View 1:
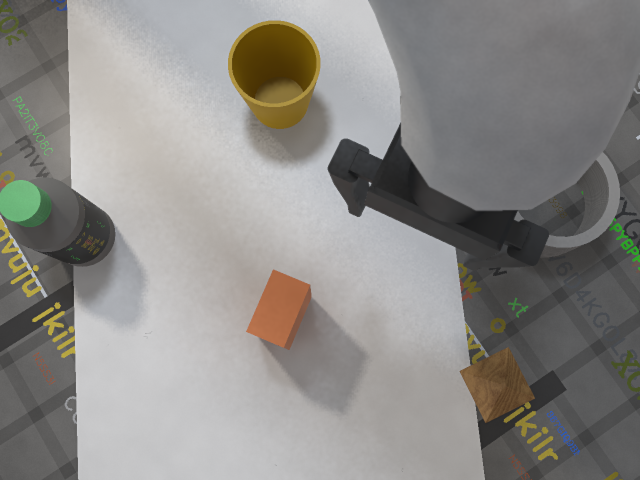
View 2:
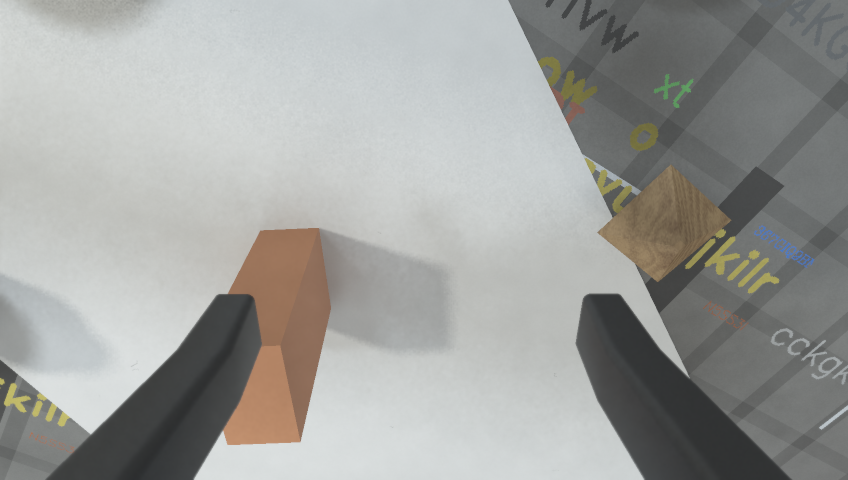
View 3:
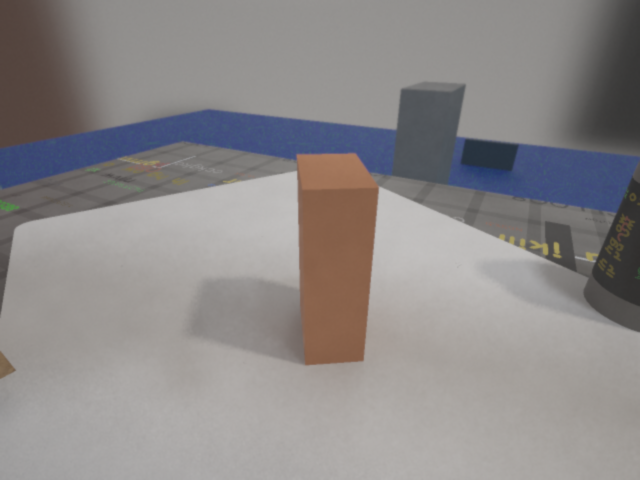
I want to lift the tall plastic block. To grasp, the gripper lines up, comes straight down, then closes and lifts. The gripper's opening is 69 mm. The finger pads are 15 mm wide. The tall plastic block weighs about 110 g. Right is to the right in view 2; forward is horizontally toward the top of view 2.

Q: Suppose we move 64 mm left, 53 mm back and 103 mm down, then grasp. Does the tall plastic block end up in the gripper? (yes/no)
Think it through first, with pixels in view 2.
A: Open fingertips: [181, 276] and [348, 276]
Their height above the table: 43 mm
Way in: clear.
The fingers overlap it by 45 mm from their tips.
Width at the pads: 27 mm
Once gripped, the pads press on it head-on.
Weight: about 110 g
Center of mass: [278, 324], 22 mm horizontally from the middle of where it's gripped
The pads can hold that.
Answer: yes

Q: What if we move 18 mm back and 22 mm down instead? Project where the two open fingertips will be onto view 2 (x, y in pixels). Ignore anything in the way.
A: [287, 326] and [550, 326]

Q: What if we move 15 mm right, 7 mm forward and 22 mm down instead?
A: [339, 244] and [623, 244]

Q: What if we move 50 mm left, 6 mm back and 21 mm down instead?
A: [81, 292] and [356, 292]
